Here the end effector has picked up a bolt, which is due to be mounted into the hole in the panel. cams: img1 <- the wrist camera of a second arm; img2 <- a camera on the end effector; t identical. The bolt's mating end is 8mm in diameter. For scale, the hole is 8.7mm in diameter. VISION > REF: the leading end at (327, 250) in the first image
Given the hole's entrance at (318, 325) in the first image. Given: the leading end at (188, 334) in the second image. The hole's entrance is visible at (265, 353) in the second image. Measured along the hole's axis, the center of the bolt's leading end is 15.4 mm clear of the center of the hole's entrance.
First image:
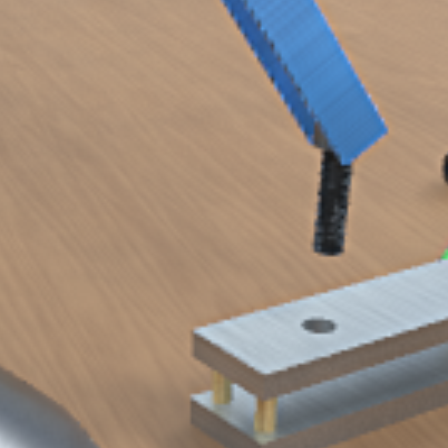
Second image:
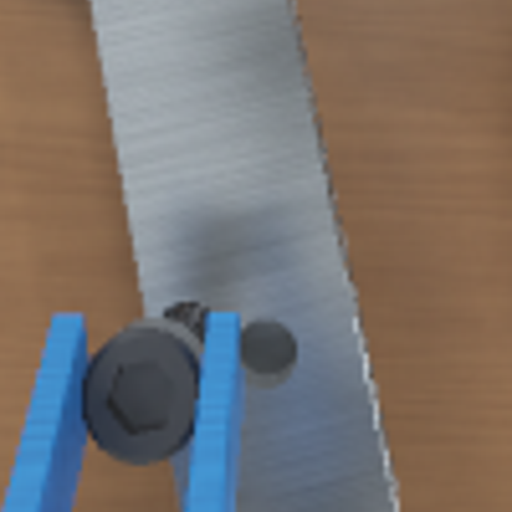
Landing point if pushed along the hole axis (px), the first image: (323, 308)
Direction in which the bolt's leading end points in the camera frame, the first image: [-0.04, 0.91, 0.40]
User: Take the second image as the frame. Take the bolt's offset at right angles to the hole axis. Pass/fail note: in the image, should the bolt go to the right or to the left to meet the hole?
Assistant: To the right
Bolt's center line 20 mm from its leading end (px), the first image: (336, 171)
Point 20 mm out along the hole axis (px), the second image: (256, 396)
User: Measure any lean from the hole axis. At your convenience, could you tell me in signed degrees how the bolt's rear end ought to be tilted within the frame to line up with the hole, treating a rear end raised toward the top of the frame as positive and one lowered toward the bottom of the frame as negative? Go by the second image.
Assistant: -2°
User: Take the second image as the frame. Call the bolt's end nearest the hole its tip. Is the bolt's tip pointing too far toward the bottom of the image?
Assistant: Yes
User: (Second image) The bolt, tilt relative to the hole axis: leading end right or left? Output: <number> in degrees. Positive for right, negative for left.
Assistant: +2
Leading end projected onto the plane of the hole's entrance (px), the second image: (201, 307)
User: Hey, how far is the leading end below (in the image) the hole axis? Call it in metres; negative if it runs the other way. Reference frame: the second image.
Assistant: -0.0059
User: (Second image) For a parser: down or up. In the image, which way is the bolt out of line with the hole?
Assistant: up
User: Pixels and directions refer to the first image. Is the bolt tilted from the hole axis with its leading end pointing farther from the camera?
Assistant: No
